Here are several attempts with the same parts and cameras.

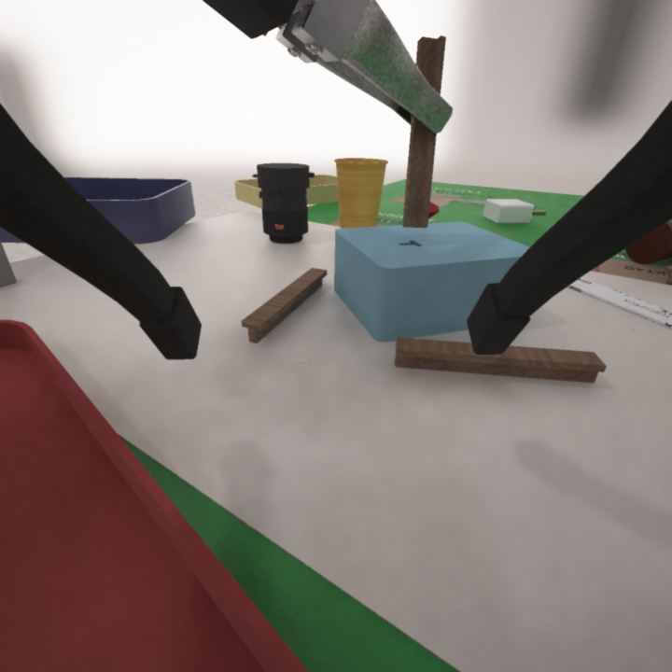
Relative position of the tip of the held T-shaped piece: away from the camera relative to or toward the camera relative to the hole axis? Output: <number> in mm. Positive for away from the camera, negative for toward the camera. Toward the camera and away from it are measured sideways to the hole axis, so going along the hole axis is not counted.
1
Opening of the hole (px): (409, 243)
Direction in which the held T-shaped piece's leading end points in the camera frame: [-0.03, 0.96, 0.29]

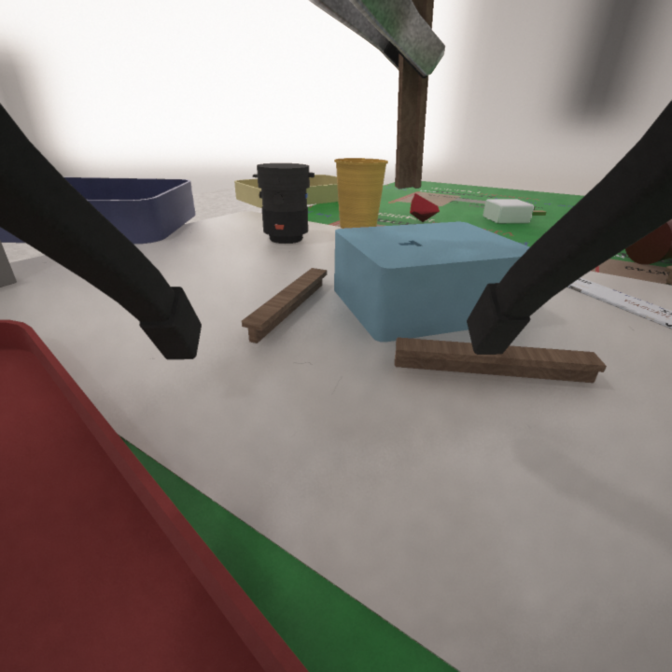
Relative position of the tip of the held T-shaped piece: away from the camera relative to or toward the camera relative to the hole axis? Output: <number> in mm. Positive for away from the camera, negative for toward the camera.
3
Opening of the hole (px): (409, 243)
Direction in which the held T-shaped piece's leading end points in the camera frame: [0.05, 0.81, 0.59]

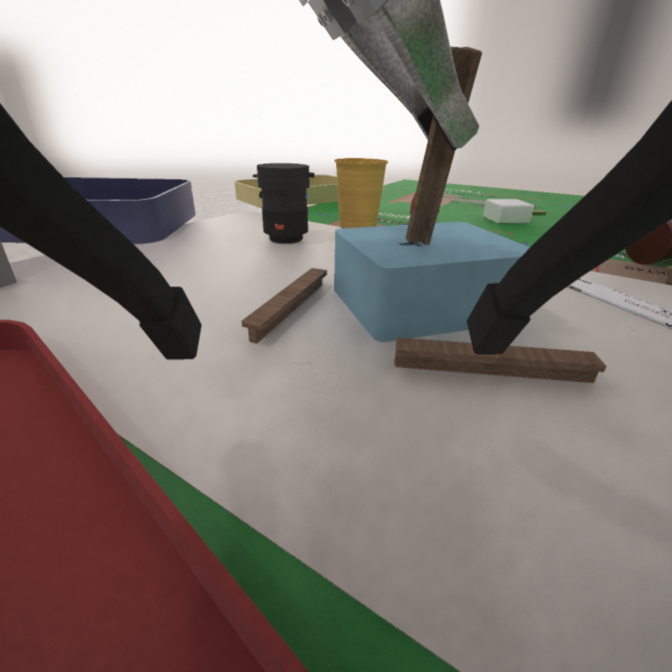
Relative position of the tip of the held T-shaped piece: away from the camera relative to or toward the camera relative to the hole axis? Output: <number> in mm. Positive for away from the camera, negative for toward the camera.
2
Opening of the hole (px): (409, 243)
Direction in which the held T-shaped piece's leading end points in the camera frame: [-0.09, 0.74, 0.67]

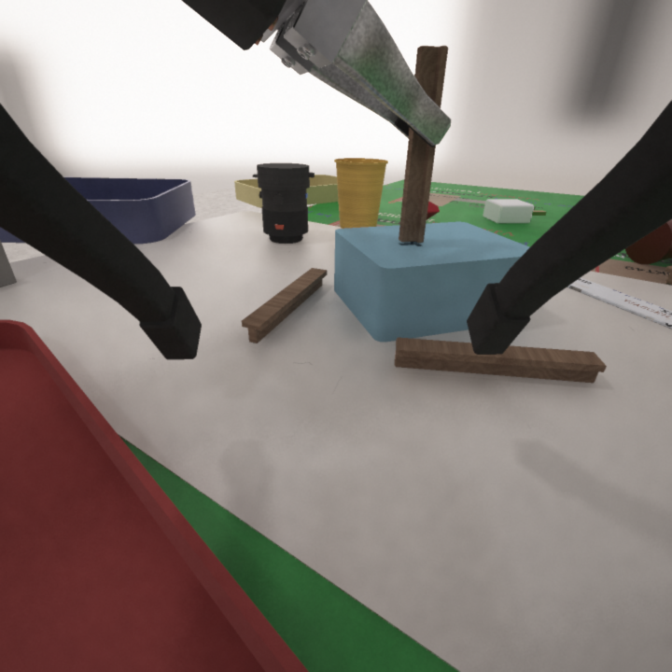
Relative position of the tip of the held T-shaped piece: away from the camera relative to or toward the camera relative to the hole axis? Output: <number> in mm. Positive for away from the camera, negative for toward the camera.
0
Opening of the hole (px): (409, 243)
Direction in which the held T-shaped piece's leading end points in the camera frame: [-0.02, 0.88, 0.48]
